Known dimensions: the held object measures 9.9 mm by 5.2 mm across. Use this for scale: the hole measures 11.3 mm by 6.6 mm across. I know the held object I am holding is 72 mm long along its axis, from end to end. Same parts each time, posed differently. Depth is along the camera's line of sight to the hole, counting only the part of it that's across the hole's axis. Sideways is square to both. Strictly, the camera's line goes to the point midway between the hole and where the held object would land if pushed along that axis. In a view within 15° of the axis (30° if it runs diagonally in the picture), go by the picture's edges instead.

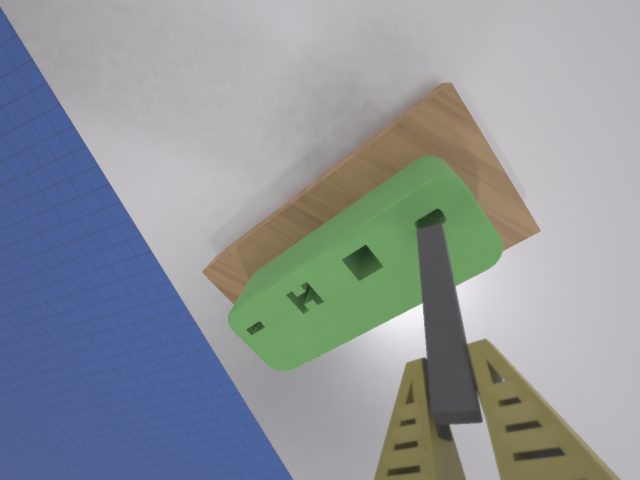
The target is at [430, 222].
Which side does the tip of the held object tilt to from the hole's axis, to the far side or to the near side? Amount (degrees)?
Near side, 8.7 degrees
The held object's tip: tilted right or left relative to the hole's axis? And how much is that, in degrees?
Right, 7.1 degrees
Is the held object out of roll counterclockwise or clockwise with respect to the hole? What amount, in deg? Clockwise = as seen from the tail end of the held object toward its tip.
Clockwise, 14.1 degrees
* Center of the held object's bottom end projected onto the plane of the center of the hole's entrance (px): [428, 228]
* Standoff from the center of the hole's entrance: 4 mm

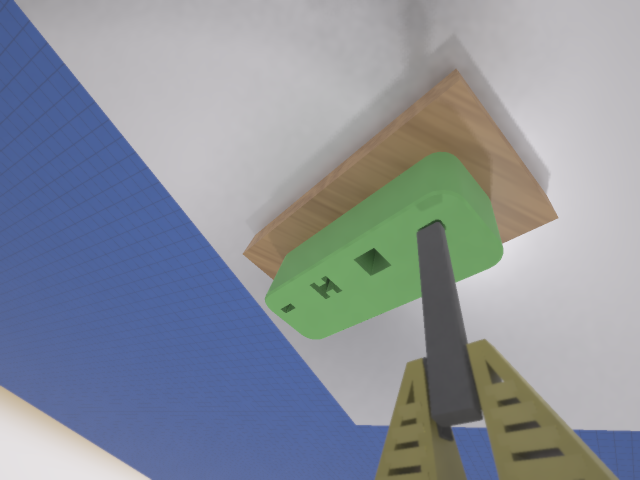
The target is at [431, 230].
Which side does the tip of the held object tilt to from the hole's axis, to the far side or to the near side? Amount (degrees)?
Far side, 1.7 degrees
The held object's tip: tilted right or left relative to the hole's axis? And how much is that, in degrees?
Left, 4.1 degrees
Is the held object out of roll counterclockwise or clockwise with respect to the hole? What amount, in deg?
Clockwise, 4.8 degrees
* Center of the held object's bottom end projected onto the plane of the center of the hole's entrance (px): [430, 216]
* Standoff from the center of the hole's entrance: 11 mm

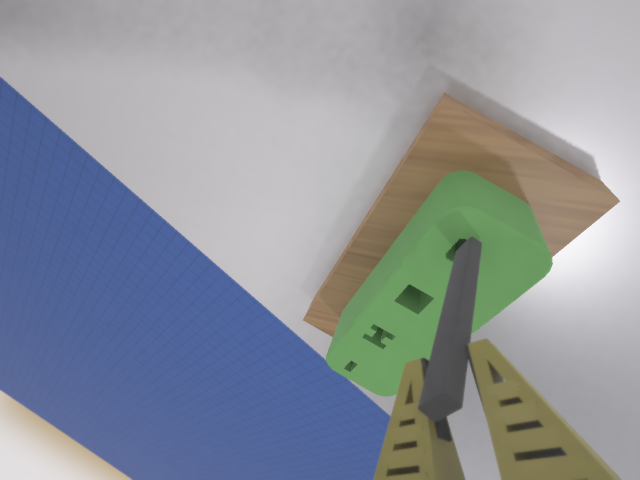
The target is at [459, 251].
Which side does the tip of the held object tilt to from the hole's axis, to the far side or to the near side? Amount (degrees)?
Far side, 4.6 degrees
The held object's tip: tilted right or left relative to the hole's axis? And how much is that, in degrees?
Right, 6.8 degrees
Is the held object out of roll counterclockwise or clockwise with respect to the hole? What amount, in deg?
Clockwise, 1.6 degrees
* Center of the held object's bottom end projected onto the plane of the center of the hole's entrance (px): [468, 245]
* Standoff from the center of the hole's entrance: 2 mm

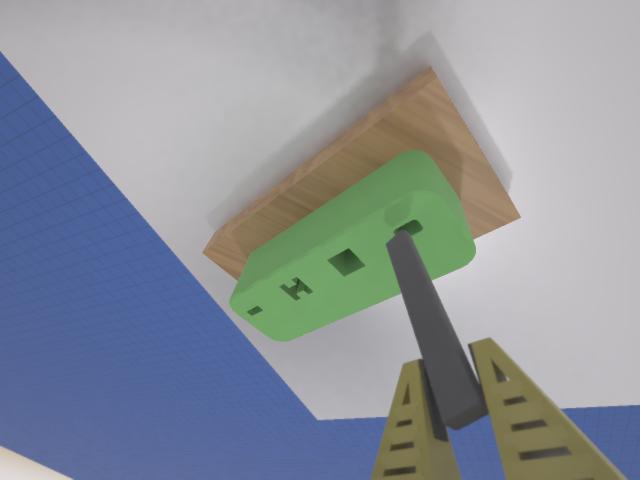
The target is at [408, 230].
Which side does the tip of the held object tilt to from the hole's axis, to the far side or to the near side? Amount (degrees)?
Far side, 5.1 degrees
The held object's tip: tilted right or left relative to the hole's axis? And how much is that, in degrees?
Left, 9.8 degrees
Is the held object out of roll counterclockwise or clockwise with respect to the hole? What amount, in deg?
Counterclockwise, 9.5 degrees
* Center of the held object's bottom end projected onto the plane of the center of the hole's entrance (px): [397, 228]
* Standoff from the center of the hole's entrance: 8 mm

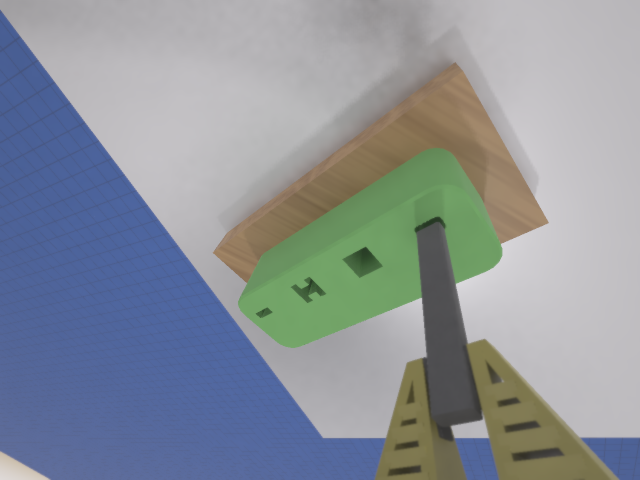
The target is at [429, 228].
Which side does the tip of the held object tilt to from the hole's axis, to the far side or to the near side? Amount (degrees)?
0.0 degrees
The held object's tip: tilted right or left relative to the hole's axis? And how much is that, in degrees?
0.0 degrees
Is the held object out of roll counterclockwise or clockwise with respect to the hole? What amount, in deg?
0.0 degrees
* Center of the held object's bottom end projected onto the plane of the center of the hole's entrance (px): [429, 228]
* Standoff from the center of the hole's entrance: 2 mm

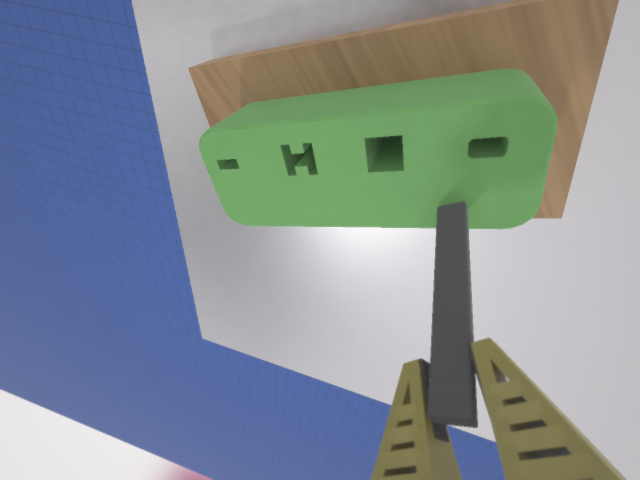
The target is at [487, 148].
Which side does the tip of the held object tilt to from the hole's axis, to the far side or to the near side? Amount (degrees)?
Near side, 8.9 degrees
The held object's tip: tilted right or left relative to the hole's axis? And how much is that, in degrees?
Right, 0.7 degrees
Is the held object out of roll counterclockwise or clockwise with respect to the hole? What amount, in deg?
Counterclockwise, 15.8 degrees
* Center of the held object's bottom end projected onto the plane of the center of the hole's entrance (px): [452, 207]
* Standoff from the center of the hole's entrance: 1 mm

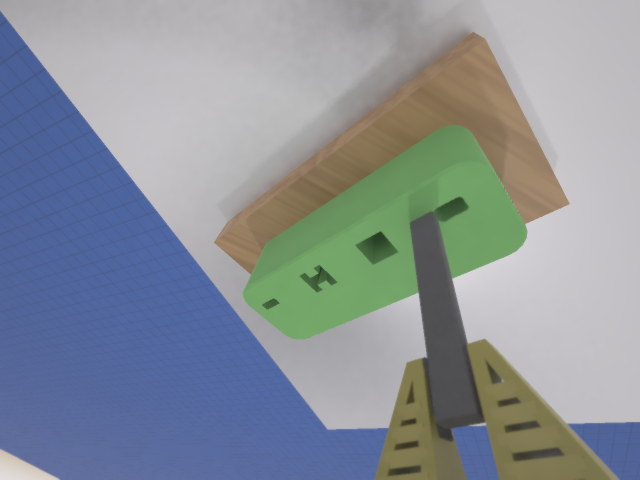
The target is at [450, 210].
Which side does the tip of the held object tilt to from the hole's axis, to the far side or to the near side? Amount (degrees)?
Near side, 3.8 degrees
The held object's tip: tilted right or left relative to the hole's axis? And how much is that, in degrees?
Left, 1.0 degrees
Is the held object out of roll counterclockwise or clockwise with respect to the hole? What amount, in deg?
0.0 degrees
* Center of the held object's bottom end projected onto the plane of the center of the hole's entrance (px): [423, 220]
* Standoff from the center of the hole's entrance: 0 mm

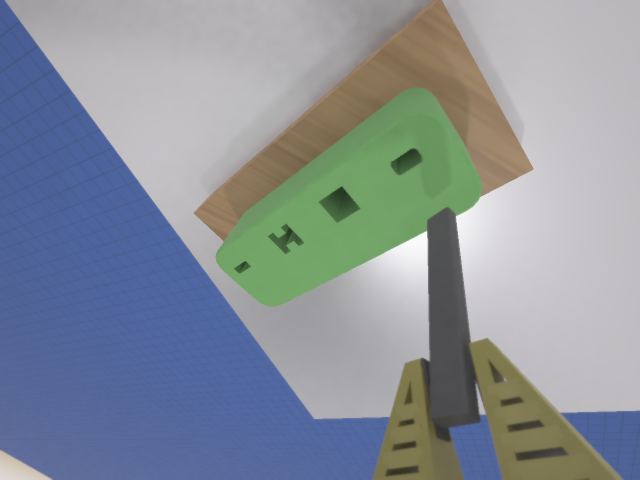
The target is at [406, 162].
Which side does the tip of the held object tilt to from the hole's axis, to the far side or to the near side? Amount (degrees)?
Near side, 5.9 degrees
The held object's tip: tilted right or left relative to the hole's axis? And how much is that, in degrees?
Right, 3.9 degrees
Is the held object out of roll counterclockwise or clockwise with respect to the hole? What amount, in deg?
Counterclockwise, 10.2 degrees
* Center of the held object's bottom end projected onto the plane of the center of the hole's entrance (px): [438, 202]
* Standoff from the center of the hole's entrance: 11 mm
